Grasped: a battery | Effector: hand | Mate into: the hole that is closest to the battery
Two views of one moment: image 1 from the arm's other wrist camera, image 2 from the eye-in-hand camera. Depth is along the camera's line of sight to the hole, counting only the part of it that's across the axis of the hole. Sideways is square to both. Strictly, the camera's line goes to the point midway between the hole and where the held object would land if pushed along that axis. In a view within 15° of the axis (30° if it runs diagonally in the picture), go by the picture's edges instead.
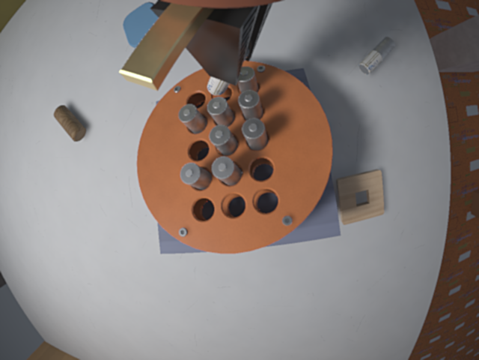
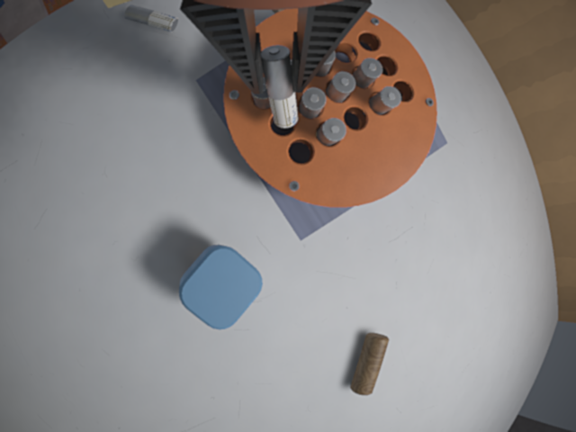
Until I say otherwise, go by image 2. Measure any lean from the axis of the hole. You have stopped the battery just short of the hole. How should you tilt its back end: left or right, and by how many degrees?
Right, 7°

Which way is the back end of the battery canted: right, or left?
It's canted left.

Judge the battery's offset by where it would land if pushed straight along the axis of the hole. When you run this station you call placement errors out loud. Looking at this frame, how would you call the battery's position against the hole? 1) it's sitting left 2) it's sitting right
2

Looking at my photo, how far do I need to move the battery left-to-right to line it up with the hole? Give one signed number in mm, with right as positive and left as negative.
-1.9 mm

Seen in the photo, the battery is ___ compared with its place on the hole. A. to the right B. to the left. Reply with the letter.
A

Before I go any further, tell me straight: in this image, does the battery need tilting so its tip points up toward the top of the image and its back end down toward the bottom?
Yes

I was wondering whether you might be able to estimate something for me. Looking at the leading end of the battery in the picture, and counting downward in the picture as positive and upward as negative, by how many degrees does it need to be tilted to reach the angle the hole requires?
-30°

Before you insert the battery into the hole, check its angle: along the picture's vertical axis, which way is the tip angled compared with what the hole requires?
Down
